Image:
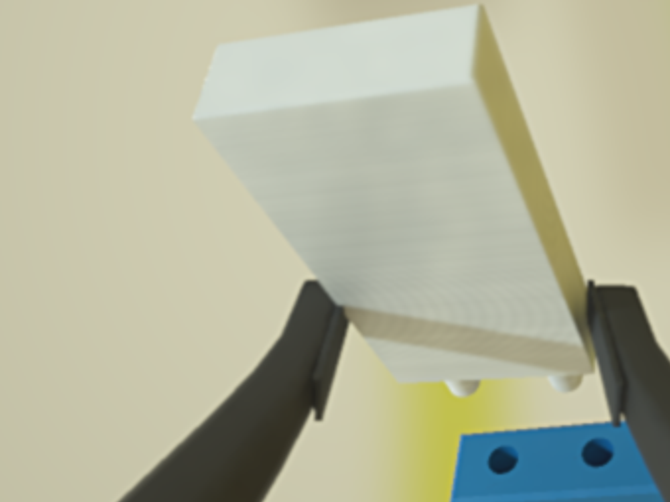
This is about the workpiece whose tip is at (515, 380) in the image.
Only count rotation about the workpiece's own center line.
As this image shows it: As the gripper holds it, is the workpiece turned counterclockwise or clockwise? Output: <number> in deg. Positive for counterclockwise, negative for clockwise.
-4

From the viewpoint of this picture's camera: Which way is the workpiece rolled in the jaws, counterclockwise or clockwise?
clockwise

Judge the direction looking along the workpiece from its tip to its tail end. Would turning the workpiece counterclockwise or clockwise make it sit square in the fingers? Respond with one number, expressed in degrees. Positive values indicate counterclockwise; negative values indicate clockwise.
-4
